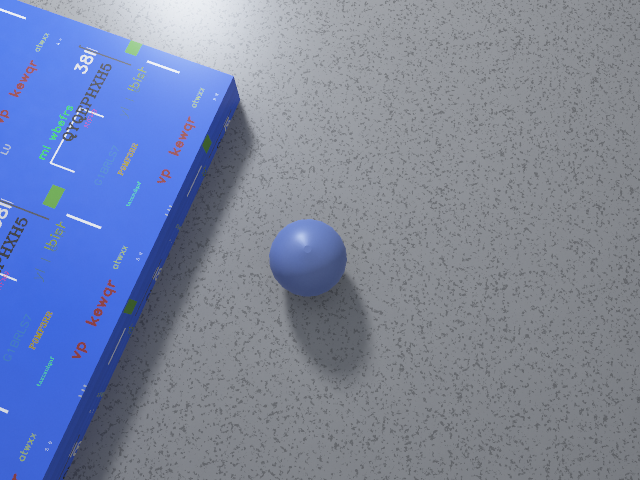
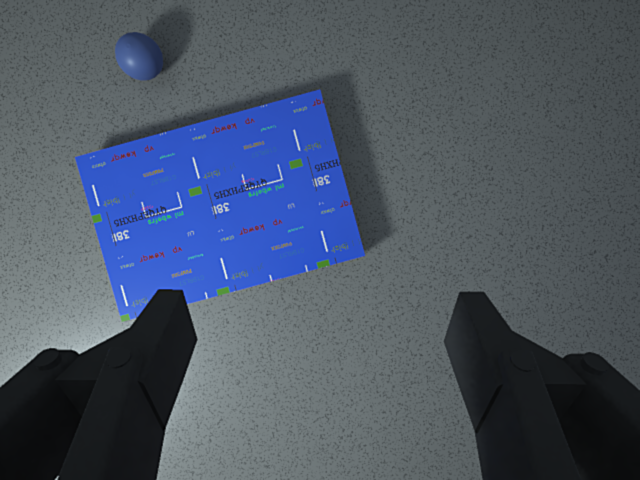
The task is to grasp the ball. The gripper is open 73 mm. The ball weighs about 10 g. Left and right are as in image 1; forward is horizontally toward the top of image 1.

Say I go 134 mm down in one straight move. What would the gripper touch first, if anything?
Nothing
